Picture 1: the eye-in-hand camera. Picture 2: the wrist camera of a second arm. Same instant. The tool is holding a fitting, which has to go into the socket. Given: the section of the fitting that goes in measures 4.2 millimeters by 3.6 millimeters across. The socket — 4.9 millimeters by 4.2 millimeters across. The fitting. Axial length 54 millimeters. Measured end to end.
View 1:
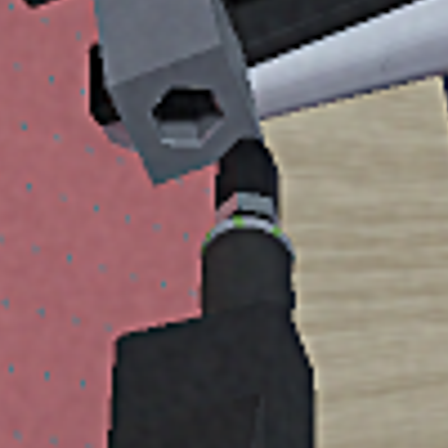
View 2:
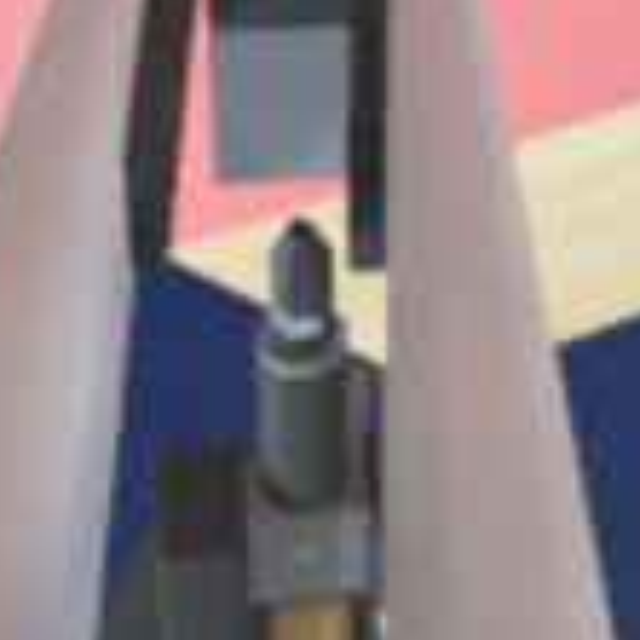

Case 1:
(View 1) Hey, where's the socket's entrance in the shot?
x=186, y=116

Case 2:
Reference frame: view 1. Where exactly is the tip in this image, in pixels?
x=247, y=147

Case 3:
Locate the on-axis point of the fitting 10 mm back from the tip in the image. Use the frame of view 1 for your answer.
x=247, y=244

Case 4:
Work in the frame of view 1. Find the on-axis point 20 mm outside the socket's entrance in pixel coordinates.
x=223, y=300

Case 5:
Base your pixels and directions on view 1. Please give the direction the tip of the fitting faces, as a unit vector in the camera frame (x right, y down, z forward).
[0.00, -0.56, 0.83]

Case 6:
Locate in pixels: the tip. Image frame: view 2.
x=300, y=227

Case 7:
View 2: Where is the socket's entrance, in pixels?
x=282, y=140

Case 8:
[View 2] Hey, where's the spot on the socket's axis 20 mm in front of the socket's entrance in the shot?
x=287, y=364

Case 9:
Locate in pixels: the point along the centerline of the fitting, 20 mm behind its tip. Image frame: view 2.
x=303, y=413

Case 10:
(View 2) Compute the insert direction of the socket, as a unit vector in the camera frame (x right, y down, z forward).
[0.00, -0.84, -0.54]

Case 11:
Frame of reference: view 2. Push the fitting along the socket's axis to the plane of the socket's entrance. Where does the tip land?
x=299, y=174

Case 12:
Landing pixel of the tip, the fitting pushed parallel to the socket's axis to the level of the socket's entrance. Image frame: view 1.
x=239, y=110

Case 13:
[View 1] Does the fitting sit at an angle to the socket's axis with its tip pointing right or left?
Right

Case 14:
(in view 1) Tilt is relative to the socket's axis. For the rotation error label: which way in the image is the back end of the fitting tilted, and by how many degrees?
Left, 8°

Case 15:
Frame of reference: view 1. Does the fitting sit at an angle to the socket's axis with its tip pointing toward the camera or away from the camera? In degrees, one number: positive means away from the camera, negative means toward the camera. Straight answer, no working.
-2

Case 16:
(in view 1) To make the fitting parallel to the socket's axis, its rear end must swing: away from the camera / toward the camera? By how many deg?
2° toward

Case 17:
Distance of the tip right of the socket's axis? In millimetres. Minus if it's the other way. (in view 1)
3.6

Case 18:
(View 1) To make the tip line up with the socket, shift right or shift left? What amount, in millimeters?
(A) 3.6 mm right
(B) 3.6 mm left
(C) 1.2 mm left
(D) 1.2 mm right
B

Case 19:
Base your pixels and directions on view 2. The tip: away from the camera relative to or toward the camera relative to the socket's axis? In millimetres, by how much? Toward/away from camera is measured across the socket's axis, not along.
3.4 mm toward

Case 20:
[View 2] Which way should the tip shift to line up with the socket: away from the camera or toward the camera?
Away
